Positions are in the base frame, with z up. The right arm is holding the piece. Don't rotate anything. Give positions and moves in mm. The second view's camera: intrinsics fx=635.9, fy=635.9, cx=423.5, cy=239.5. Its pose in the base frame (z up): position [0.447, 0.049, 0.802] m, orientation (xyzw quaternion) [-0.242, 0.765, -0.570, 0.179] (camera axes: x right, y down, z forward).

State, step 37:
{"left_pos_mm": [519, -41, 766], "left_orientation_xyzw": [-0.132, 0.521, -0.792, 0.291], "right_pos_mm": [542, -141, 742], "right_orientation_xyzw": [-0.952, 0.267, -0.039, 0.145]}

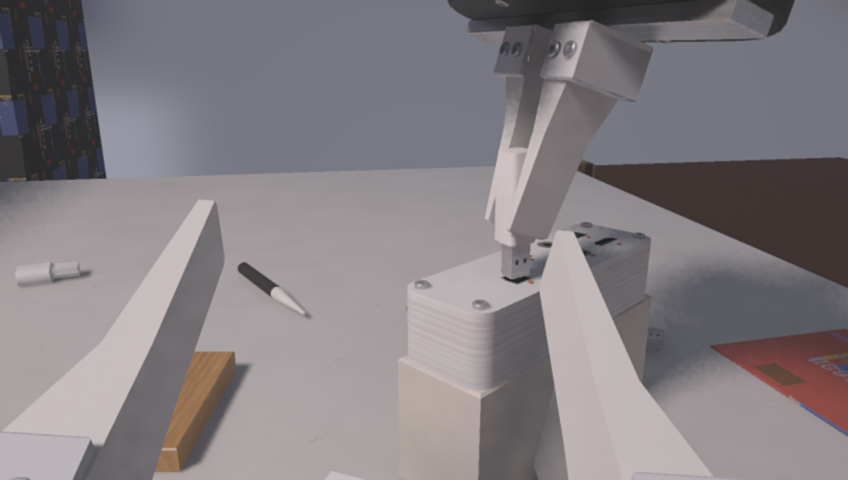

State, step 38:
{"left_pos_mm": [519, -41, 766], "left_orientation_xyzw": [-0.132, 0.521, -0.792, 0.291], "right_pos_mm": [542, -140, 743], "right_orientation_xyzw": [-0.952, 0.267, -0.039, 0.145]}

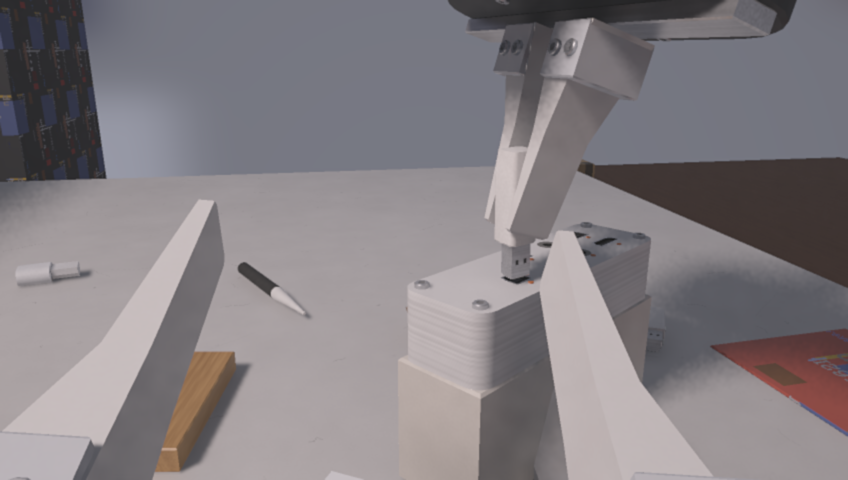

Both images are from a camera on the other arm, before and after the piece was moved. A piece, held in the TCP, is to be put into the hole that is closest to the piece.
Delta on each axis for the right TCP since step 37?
[0, 1, 1]
